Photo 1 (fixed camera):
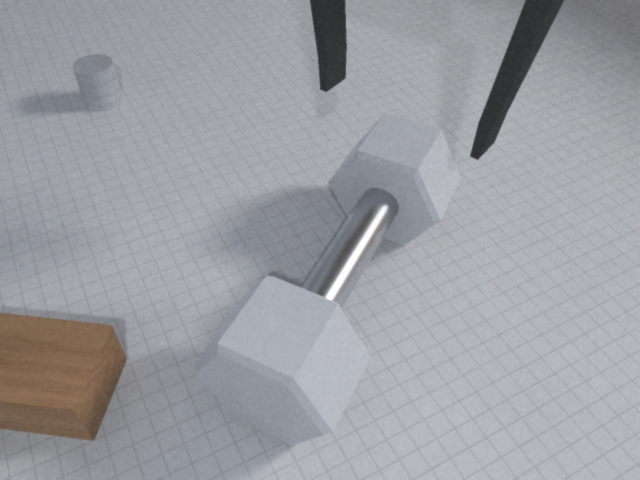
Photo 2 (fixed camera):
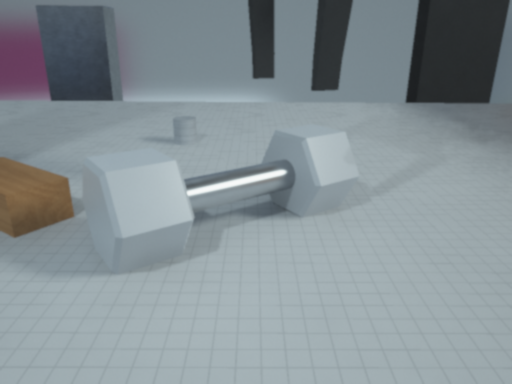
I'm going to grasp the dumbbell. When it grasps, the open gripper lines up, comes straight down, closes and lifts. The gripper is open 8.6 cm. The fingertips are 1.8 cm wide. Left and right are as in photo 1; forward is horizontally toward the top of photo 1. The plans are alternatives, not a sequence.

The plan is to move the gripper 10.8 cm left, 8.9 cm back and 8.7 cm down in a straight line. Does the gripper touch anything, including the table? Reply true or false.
true

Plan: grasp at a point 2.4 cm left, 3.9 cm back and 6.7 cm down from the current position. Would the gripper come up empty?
Yes.

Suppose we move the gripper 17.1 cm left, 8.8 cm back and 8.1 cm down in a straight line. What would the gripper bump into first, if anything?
The dumbbell
